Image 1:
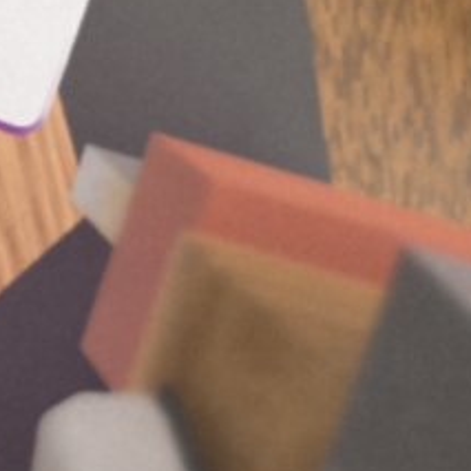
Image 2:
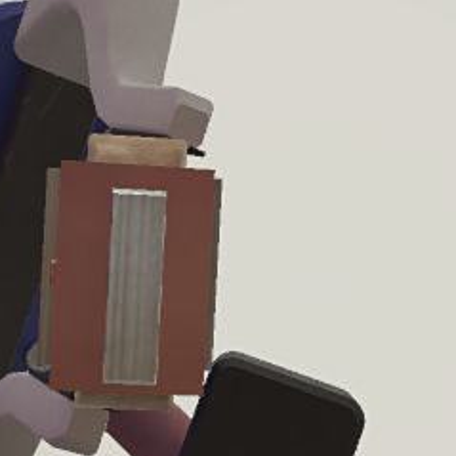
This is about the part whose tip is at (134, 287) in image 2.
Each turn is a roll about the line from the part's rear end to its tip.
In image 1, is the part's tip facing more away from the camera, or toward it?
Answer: Away
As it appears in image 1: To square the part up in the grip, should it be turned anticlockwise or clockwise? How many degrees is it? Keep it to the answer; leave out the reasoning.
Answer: Anticlockwise, 16 degrees
